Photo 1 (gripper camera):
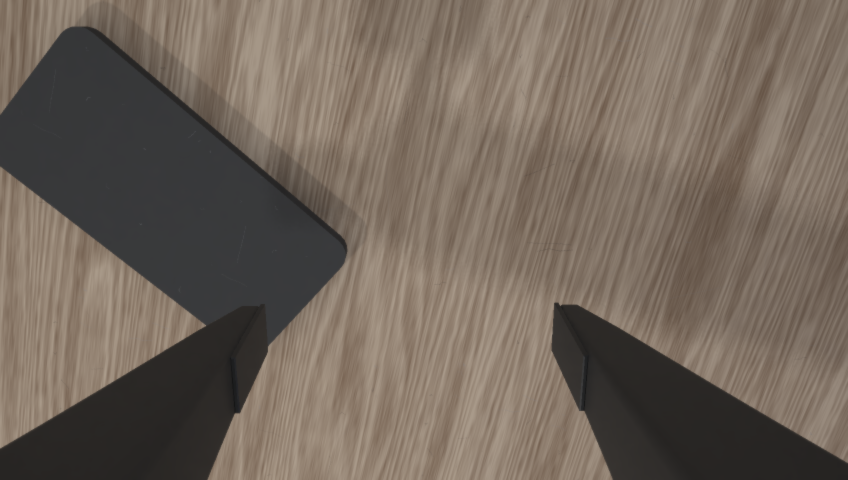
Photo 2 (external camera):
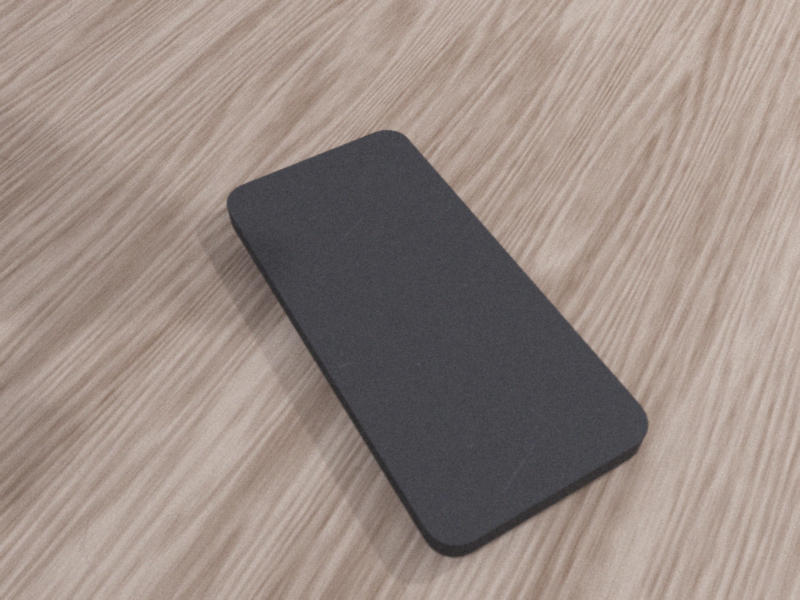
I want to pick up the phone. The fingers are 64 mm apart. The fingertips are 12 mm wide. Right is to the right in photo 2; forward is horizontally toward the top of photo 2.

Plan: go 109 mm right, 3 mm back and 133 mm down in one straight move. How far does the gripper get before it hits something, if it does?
All the way
